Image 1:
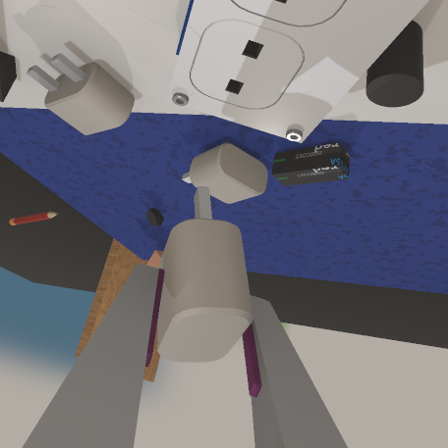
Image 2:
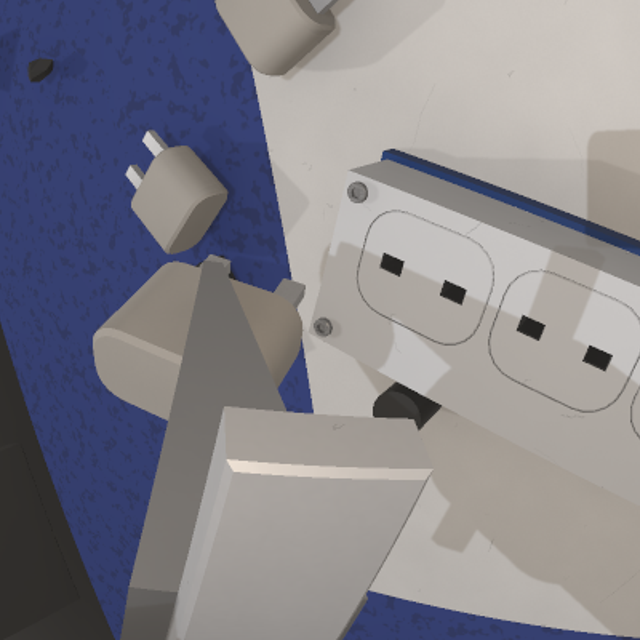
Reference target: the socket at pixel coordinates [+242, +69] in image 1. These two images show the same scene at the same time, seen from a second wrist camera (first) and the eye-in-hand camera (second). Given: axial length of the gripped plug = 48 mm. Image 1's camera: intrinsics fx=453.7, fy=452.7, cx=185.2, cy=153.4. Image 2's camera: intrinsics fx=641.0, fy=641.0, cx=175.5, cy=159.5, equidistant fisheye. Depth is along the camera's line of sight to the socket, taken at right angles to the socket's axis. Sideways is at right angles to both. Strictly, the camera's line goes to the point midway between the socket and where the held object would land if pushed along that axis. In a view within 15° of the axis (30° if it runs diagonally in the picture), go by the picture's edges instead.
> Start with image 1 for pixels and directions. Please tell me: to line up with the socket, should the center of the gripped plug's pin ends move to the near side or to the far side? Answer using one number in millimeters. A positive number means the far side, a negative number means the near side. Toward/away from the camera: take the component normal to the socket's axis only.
-29.4
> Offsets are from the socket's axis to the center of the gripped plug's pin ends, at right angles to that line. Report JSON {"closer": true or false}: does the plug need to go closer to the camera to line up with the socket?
{"closer": true}
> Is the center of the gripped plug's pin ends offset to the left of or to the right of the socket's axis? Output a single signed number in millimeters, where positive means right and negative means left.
-5.4
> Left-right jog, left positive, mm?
-5.4 mm
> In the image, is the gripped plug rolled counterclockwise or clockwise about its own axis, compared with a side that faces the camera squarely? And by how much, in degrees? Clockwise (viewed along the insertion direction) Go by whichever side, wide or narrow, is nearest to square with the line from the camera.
Clockwise, 15°
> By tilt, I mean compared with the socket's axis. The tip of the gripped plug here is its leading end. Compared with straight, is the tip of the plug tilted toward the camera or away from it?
The tip is tilted 15° away from the camera.
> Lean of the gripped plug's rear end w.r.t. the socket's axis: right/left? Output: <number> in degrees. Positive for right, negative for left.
+15
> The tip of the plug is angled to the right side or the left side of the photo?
It is angled to the left side.
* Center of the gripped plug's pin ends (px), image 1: (194, 209)
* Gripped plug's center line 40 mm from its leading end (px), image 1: (201, 314)
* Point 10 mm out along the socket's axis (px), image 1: (238, 91)
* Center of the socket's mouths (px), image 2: (422, 278)
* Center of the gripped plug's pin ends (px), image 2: (257, 274)
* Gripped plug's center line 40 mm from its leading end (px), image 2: (183, 367)
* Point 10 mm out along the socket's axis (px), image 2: (408, 287)
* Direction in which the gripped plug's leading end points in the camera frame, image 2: [0.51, -0.41, 0.76]
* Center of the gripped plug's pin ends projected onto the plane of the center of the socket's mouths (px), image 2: (343, 238)
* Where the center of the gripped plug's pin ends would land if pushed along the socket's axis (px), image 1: (218, 111)
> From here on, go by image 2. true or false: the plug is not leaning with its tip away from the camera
false
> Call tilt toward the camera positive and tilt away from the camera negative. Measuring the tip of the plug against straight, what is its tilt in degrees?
-2°
